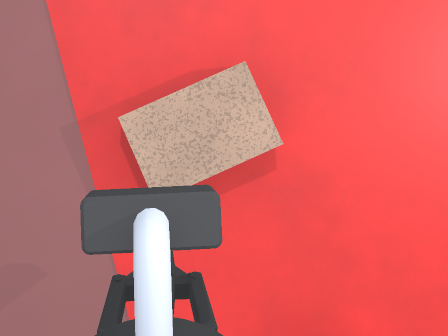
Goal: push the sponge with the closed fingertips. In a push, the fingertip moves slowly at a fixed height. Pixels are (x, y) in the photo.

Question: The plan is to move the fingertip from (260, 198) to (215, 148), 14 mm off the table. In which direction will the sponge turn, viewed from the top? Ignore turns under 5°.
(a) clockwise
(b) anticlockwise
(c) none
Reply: c
